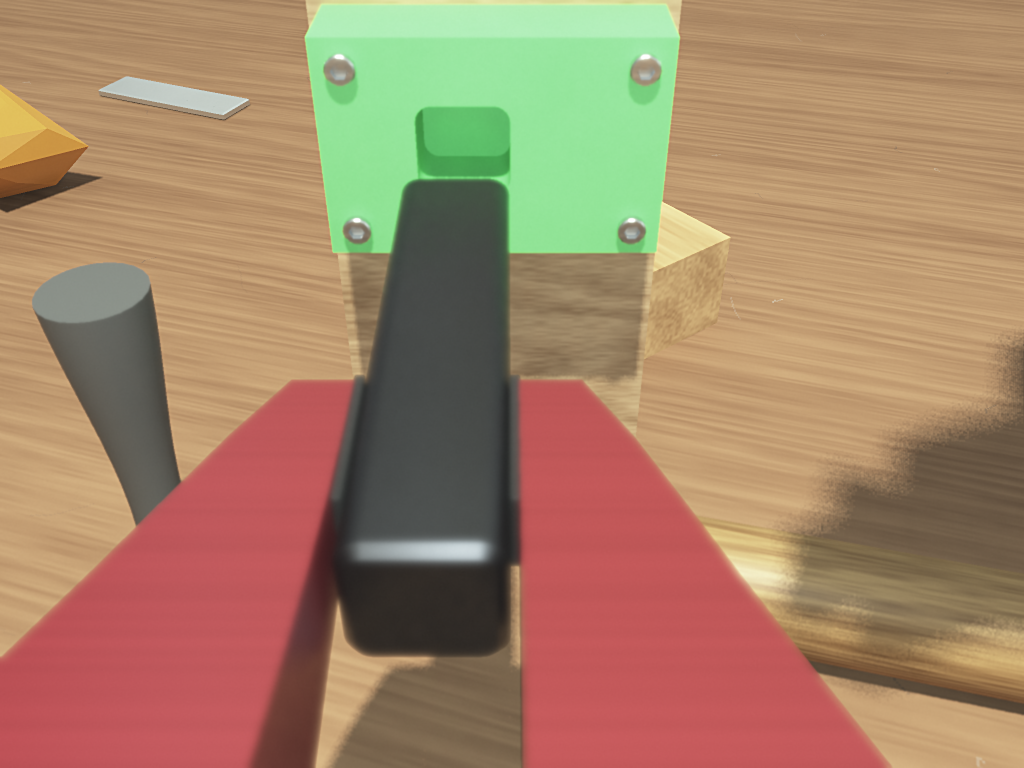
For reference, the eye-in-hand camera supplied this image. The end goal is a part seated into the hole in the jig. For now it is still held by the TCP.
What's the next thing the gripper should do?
It's lined up and straight, so push it straight in.
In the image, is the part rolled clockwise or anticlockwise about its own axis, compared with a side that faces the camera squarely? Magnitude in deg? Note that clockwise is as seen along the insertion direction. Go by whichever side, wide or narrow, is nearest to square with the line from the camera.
anticlockwise, 6.3 deg
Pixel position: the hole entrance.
x=463, y=151
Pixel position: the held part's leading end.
x=457, y=223
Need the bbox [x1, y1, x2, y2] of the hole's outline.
[413, 106, 510, 194]
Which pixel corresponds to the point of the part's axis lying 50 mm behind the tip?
x=440, y=419
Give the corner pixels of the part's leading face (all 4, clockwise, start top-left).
x=408, y=182, x=502, y=182, x=502, y=262, x=414, y=262
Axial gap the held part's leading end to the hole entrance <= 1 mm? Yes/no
no
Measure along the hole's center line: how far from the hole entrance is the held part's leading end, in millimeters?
27.7 mm
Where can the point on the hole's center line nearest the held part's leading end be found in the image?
x=457, y=223
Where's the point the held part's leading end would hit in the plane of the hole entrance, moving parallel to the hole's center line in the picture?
x=463, y=151
